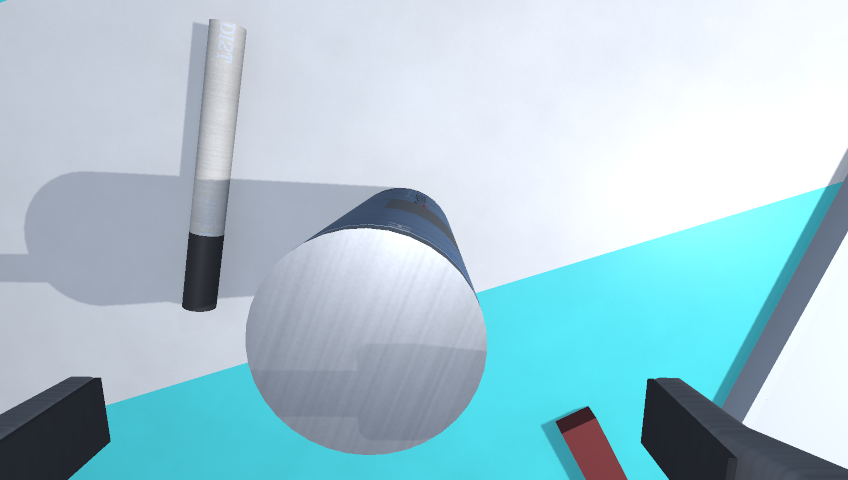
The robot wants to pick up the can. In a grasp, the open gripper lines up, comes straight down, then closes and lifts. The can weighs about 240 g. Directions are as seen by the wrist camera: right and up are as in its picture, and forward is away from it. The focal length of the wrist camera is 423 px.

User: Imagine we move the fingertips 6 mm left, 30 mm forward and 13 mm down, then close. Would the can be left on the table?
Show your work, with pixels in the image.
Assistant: Open fingertips: (168, 413) and (563, 414)
Their height above the table: 117 mm
Way in: clear.
The fingers overlap it by 17 mm from their tips.
They meet a corner or a slope.
That's too steep for friction to hold.
Answer: Yes.

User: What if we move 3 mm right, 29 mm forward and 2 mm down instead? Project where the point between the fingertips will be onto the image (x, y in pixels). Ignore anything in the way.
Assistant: (399, 372)

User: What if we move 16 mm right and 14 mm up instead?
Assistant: (457, 337)

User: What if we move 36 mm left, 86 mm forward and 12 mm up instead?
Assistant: (309, 293)

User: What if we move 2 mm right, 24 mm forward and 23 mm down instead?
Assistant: (393, 462)
